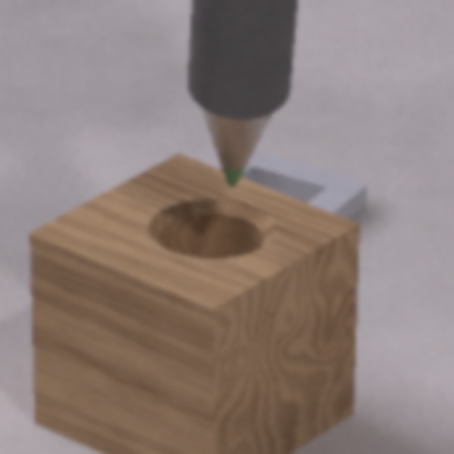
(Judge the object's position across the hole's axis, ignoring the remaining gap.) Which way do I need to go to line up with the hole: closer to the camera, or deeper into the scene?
Deeper into the scene.
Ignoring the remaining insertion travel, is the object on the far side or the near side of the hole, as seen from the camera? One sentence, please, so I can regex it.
It is on the near side.
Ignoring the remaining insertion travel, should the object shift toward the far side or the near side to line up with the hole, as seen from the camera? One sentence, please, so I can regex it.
It should shift toward the far side.
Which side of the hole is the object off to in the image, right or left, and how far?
Right, 3.6 mm
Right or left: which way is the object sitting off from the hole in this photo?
right
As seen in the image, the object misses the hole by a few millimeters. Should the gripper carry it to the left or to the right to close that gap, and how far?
To the left, 3.6 mm
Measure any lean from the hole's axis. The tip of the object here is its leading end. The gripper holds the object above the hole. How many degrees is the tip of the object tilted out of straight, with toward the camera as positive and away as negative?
-14°
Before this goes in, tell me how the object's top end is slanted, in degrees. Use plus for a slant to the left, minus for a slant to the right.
-3°
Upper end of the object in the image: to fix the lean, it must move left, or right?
left
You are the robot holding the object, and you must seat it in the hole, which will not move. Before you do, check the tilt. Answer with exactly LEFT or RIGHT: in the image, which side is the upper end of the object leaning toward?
RIGHT
